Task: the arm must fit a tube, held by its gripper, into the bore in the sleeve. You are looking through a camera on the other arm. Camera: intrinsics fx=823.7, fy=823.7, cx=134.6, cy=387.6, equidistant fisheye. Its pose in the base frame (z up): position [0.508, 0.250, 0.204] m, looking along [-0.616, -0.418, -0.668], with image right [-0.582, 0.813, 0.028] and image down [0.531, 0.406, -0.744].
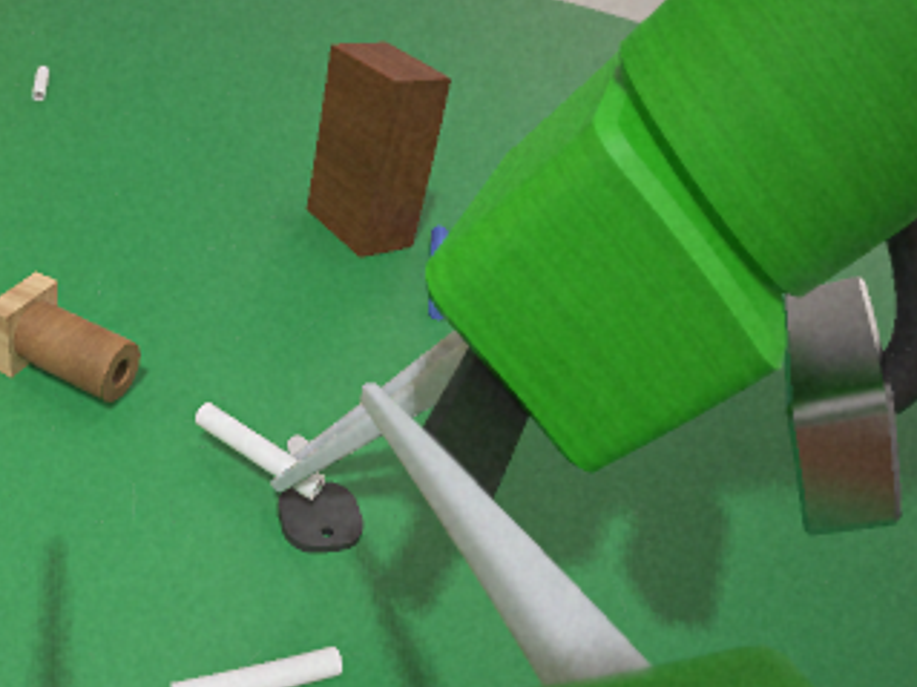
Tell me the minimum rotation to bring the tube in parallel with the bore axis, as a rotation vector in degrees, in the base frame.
[2, 0, 7]

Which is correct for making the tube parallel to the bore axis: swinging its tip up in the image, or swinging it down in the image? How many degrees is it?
6 degrees down

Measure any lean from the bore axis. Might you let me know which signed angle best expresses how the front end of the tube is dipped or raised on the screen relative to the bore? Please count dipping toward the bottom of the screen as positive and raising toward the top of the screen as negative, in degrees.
-6°

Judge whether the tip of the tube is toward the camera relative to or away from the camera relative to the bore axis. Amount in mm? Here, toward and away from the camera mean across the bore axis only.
Unclear from this view: somewhere between 6.0 mm toward and 4.0 mm away. A closer look or another angle would help.
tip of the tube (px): x=202, y=413
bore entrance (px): x=121, y=372
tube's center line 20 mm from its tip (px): x=249, y=444
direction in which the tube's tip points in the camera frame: [-0.73, -0.49, 0.48]
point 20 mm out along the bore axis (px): x=168, y=396
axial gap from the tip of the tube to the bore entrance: 34.1 mm
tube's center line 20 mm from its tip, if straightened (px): x=254, y=438
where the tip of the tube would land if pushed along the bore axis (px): x=120, y=372
